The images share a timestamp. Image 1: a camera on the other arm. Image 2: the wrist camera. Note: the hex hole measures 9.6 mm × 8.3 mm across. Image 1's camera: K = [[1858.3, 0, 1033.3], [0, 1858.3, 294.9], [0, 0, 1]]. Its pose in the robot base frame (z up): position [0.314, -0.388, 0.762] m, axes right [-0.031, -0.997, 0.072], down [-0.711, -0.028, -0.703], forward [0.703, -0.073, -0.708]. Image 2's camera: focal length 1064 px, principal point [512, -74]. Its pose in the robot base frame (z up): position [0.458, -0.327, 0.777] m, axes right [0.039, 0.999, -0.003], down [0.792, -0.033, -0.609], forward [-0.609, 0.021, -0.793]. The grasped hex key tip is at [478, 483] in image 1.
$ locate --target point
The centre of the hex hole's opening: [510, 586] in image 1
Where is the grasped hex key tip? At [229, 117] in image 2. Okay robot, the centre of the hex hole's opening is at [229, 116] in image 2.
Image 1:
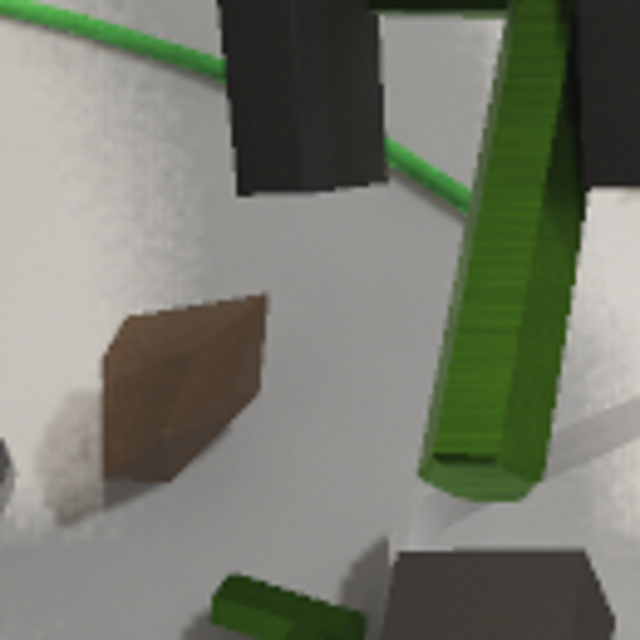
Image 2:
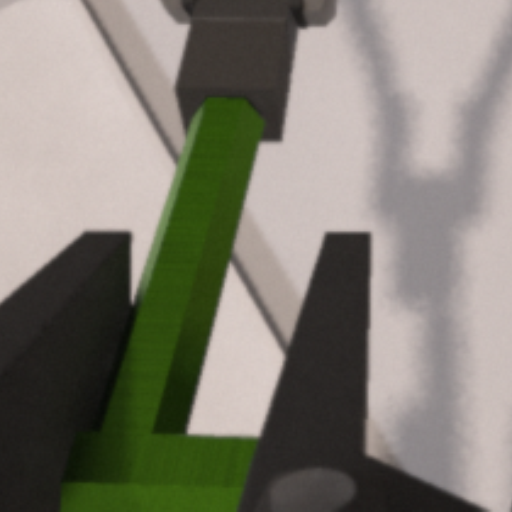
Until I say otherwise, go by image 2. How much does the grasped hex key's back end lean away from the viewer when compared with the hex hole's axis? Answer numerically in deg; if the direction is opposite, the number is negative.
-6
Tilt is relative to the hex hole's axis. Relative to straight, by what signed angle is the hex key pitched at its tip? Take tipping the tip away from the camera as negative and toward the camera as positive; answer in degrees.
-6°
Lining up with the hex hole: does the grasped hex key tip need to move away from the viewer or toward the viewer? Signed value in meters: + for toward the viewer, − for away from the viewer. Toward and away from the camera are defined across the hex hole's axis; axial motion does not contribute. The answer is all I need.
-0.006
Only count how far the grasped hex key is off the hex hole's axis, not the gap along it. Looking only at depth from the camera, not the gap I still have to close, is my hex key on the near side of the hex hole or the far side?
It's on the near side.
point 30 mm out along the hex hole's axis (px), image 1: [563, 241]
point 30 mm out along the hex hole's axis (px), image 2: [186, 335]
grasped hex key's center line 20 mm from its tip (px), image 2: [190, 252]
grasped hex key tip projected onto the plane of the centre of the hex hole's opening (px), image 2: [235, 86]
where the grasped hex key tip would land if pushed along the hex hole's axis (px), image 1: [468, 546]
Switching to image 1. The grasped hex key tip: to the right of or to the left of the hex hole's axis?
left
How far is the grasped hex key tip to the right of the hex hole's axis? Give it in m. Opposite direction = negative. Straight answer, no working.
-0.003
